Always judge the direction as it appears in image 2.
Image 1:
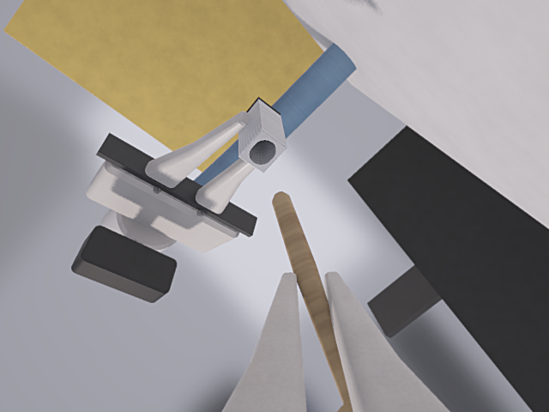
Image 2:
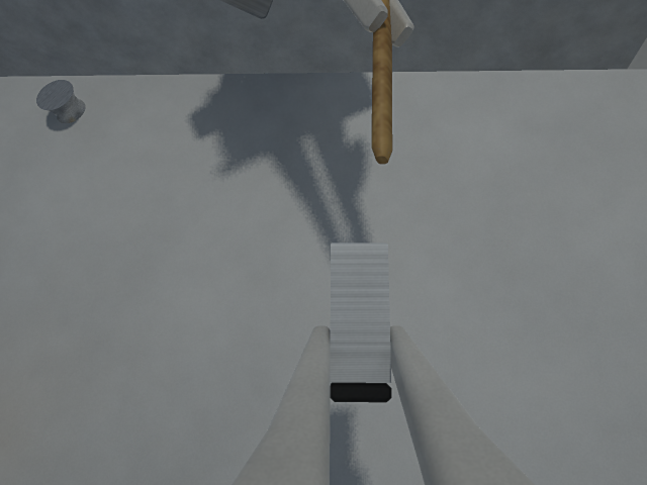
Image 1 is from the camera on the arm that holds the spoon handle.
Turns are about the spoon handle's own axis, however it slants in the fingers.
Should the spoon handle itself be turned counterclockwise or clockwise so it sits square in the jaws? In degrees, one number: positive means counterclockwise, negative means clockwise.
24
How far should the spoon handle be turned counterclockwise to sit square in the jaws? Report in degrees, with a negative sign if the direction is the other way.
24
